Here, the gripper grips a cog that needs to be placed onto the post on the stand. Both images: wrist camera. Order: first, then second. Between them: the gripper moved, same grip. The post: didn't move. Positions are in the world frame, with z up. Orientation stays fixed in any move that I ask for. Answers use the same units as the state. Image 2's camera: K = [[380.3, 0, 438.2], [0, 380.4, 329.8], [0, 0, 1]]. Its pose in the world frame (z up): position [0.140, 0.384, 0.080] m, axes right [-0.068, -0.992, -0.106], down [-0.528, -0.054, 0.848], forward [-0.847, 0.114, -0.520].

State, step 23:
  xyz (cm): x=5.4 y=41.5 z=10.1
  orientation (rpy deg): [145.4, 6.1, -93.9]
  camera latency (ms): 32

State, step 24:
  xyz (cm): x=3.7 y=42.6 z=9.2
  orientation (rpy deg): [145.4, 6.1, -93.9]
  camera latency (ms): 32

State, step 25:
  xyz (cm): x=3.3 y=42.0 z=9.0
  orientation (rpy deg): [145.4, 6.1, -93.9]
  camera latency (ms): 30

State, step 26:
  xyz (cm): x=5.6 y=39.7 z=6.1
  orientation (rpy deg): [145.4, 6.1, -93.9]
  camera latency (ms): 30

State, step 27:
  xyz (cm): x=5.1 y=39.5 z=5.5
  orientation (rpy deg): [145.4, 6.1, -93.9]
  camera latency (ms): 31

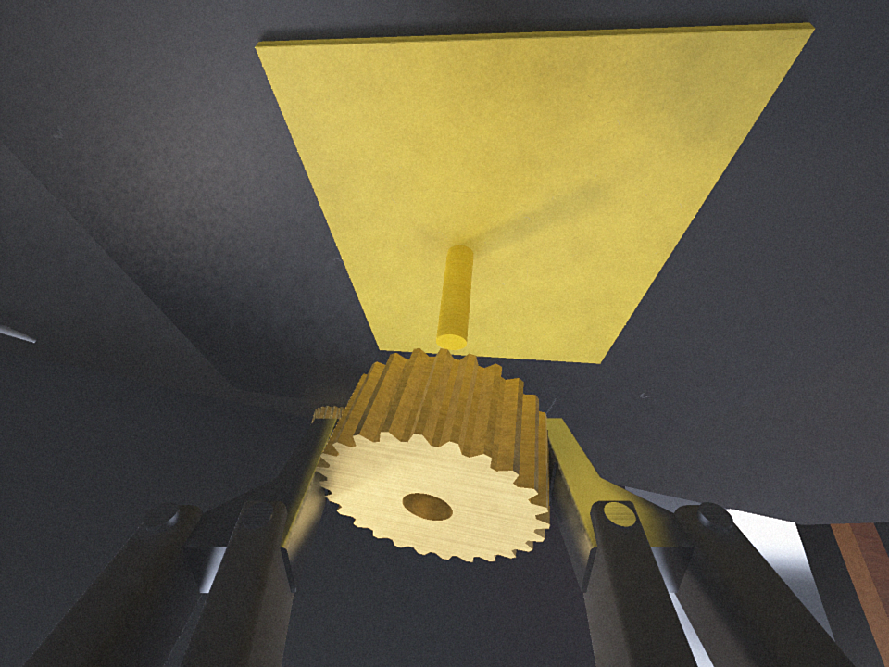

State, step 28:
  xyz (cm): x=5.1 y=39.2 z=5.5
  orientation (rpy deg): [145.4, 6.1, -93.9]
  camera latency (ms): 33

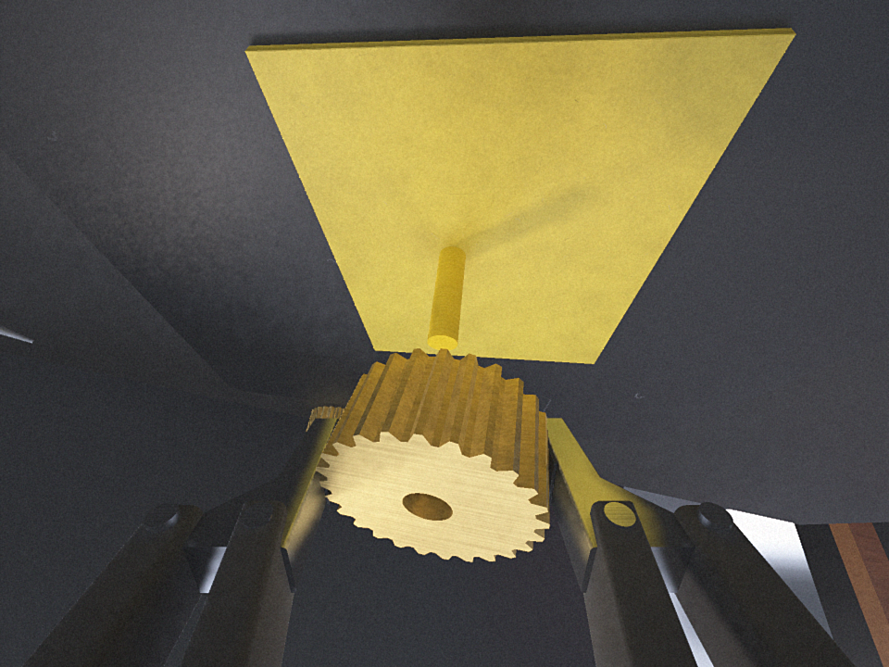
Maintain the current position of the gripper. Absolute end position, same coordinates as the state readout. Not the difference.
x=5.1 y=39.2 z=5.5
